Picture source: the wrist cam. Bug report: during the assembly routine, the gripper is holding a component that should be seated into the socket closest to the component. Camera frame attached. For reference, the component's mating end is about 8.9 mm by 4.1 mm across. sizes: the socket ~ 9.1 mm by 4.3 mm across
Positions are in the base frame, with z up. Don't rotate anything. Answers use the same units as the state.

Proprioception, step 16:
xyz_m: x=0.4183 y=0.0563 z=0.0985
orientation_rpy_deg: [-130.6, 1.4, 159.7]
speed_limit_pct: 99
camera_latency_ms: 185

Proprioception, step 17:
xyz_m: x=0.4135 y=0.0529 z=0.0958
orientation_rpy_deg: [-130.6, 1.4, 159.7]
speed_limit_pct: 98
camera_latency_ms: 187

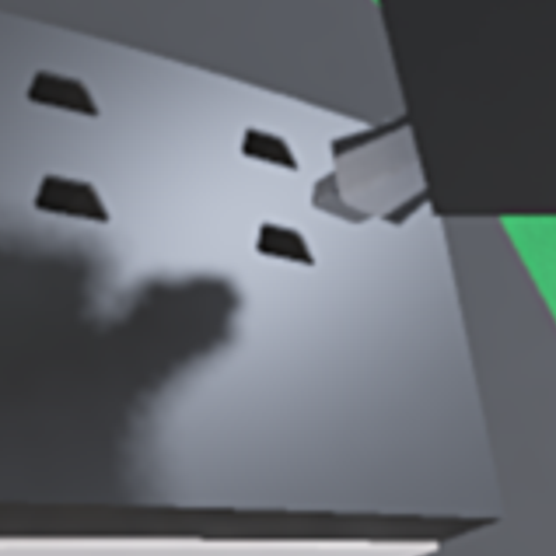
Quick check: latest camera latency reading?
187 ms

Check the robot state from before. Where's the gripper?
x=0.4135 y=0.0529 z=0.0958

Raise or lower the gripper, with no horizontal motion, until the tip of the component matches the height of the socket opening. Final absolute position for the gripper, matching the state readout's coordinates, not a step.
x=0.4135 y=0.0529 z=0.0844
